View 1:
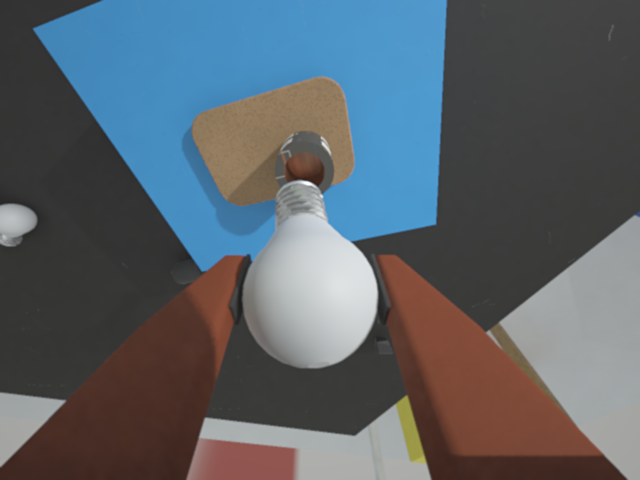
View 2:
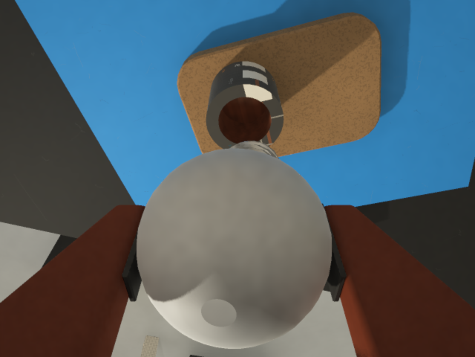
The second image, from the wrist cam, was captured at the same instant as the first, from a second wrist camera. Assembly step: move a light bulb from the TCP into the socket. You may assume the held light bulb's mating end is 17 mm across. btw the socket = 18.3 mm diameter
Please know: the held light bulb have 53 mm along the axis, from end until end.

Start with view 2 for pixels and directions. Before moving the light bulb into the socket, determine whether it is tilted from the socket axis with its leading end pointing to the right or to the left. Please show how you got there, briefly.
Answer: Leading end at [251, 168]
50 mm back along its center line: [222, 294]
If it were straight, that would be at [261, 352]
The difference has a component of 34.2 px to the left
At about 6.7 px/mm, that's 34.2 / 6.7 = 5.1 mm
Its back end leans asin(5.1 / 50) = 6° that way, so its leading end points to the right
=> right

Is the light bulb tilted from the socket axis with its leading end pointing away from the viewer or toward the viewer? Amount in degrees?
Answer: 15° away
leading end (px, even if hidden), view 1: [298, 198]
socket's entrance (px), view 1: [304, 172]
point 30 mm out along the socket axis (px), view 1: [302, 202]
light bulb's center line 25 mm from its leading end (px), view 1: [305, 255]
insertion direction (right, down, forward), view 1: [0.00, -0.56, 0.83]
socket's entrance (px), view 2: [244, 122]
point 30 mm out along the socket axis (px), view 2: [246, 173]
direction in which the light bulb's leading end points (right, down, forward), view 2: [0.12, -0.38, 0.92]
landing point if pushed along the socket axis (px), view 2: [248, 122]
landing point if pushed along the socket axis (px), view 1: [301, 172]

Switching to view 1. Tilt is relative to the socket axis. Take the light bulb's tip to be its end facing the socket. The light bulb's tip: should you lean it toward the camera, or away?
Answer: away

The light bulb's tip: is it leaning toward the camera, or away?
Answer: toward
